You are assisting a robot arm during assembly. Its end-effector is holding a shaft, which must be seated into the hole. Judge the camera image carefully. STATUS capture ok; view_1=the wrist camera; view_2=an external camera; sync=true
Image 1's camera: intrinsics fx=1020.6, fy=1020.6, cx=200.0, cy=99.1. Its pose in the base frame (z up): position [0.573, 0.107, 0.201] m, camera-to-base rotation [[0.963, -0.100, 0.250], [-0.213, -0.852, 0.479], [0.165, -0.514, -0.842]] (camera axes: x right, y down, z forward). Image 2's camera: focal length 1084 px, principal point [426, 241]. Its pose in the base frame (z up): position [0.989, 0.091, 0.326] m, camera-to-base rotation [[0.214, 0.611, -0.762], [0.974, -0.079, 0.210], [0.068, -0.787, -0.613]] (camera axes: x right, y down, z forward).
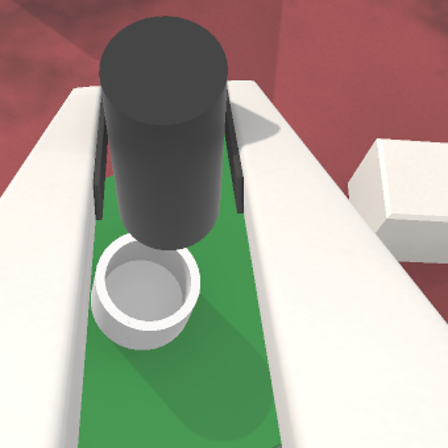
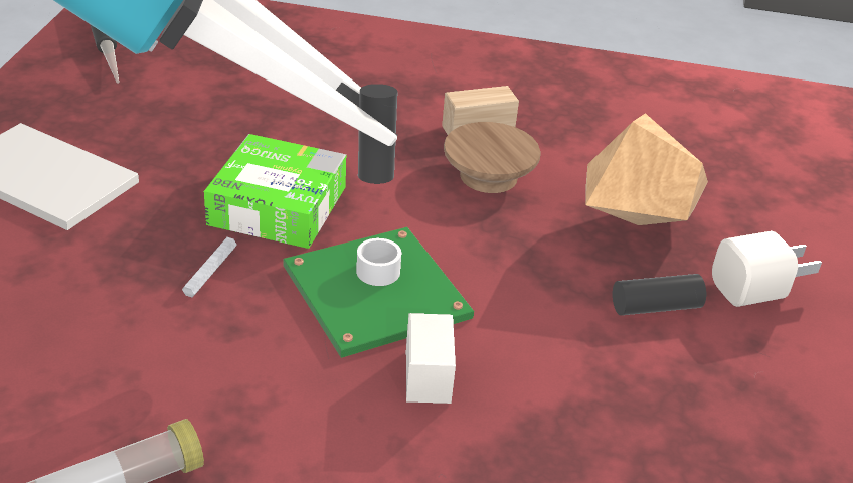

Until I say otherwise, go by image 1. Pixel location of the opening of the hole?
[148, 279]
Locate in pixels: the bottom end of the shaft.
[169, 203]
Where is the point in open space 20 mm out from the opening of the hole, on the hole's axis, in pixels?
[162, 237]
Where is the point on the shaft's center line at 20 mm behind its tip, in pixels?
[166, 143]
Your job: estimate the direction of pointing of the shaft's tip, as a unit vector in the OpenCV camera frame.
[-0.01, 0.51, 0.86]
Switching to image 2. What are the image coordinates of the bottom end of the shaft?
[376, 175]
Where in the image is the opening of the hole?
[379, 251]
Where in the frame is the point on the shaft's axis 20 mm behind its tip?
[377, 133]
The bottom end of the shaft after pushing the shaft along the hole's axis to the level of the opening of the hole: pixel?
[372, 249]
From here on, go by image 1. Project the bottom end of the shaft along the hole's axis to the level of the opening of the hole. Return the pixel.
[139, 295]
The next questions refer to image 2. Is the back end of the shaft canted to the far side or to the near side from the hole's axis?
Far side
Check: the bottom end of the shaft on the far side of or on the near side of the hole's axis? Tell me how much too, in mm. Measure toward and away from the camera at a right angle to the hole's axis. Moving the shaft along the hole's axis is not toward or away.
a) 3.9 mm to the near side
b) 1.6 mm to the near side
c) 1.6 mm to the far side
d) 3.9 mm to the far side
c
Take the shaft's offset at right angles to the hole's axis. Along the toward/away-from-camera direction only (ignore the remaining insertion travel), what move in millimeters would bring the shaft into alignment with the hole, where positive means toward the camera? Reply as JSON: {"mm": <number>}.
{"mm": 1.6}
